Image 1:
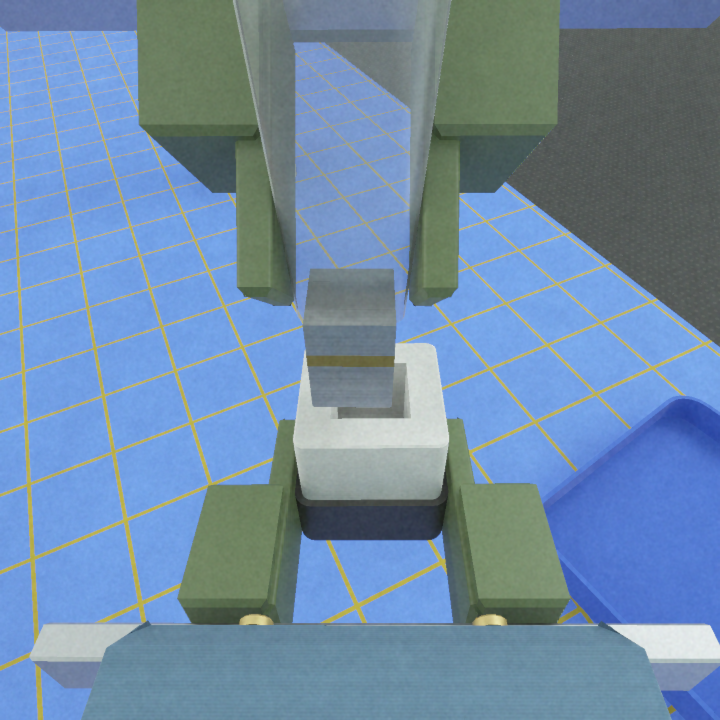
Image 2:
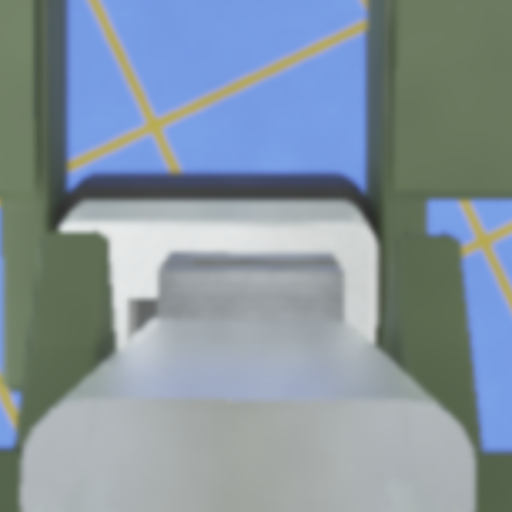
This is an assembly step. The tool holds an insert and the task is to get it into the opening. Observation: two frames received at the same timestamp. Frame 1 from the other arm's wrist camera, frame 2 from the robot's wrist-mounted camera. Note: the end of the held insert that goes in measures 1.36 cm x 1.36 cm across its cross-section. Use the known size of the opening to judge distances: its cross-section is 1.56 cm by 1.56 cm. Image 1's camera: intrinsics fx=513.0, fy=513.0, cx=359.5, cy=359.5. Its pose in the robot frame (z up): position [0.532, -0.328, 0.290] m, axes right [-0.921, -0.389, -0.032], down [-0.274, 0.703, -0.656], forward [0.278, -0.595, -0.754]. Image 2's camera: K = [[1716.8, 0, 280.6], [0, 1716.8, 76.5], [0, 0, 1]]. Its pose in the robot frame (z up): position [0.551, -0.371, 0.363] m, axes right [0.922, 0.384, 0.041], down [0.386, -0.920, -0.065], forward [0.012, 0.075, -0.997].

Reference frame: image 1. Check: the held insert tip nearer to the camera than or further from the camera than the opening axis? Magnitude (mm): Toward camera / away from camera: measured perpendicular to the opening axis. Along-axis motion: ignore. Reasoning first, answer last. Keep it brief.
Image 1: tip at x=353, y=378, opening at x=370, y=389
Image 2: tip at x=250, y=332, opening at x=213, y=384
Let g be the gap along the axis, d the offset away from image 1's camera, and s the offset to the right in image 1
s ≈ -3.3 mm
In image 1 it looks 1.9 mm out along the axis: 0.69 g + 0.72 d + 0.02 s = 1.9
In image 2 it looks -4.4 mm out along the axis: 0.22 g + 0.97 d + 0.06 s = -4.4
Solving: g = 9.7 mm, d = -6.5 mm
=> Nearer, 6.5 mm
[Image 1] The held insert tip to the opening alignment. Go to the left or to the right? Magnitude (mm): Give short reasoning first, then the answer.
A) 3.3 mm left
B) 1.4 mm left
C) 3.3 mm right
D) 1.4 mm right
Tip at x=353, y=378, opening at x=370, y=389
Gap along the axis ≈ 9.6 mm
Pushed straight in, it lands at x=354, y=413
Its miss has a component of 16.6 px to the left
Scale that way ≈ 5.01 px/mm
Offset = 16.6 / 5.01 = 3.3 mm
=> C
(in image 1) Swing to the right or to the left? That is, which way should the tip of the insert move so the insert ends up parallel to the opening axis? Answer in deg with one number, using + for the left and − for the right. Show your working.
Tip at x=353, y=378
50 mm back along its center line: x=344, y=83
If it were straight, that would be at x=340, y=73
The difference has a component of 4.8 px to the right
At about 8.82 px/mm, that's 4.8 / 8.82 = 0.5 mm
Its tail end leans asin(0.5 / 50) = 1° that way, so its tip points to the left
=> -1
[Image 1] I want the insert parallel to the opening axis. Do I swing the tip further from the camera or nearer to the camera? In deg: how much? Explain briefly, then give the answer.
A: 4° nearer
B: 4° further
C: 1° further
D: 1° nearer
Tip at x=353, y=378
50 mm back along its center line: x=344, y=83
If it were straight, that would be at x=340, y=73
The difference has a component of 8.7 px nearer to the camera
At about 2.46 px/mm, that's 8.7 / 2.46 = 3.5 mm
Its tail end leans asin(3.5 / 50) = 4° that way, so its tip points further from the camera
=> A
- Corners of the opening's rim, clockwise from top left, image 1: x=334, y=363, x=406, y=362, x=411, y=418, x=330, y=418
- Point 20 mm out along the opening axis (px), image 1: x=369, y=311
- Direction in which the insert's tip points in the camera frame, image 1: [0.01, 0.68, 0.73]
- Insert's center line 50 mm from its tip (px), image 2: x=249, y=440
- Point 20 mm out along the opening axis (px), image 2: x=211, y=440
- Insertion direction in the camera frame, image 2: [-0.03, -0.04, 1.00]
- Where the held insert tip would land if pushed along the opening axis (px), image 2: x=249, y=312
